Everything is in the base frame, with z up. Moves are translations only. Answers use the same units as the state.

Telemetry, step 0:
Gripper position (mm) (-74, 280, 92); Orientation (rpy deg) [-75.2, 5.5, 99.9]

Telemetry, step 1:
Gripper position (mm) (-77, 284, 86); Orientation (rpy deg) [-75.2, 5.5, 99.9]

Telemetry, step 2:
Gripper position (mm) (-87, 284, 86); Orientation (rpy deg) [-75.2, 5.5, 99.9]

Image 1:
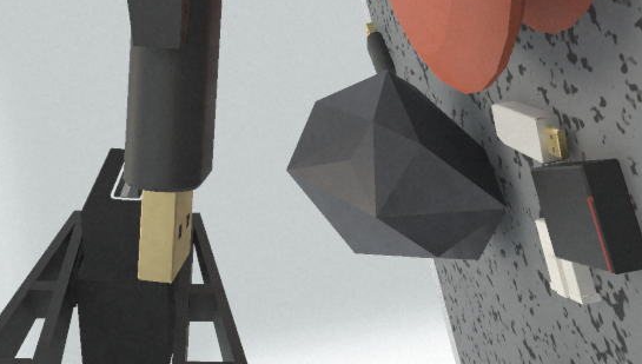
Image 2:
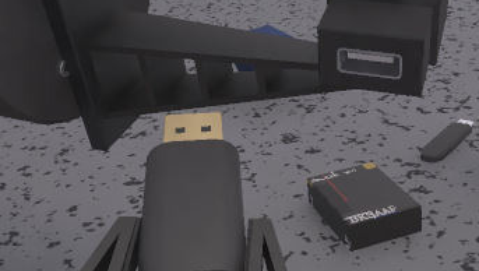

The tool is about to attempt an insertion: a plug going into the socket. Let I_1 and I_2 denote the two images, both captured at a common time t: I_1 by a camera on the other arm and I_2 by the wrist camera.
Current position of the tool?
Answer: (-87, 284, 86)
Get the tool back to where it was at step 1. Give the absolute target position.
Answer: (-77, 284, 86)
